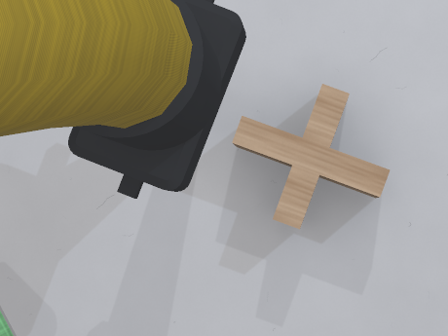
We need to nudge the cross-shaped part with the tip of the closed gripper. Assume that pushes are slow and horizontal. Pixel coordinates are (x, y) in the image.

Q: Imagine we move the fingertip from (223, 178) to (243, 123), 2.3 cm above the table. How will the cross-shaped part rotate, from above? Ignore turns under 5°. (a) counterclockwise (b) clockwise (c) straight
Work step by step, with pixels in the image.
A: In the image, it goes mostly up.
The center of mass is at (310, 158).
The push's line passes left of the center of mass.
Pushing up, left of the center of mass, turns it clockwise.
Answer: b
